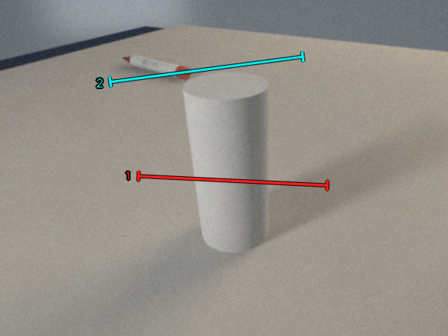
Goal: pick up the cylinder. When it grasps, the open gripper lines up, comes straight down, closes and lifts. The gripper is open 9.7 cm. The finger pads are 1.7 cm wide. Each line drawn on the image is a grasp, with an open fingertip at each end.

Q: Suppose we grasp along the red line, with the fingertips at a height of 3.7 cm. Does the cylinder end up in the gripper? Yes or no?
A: Yes
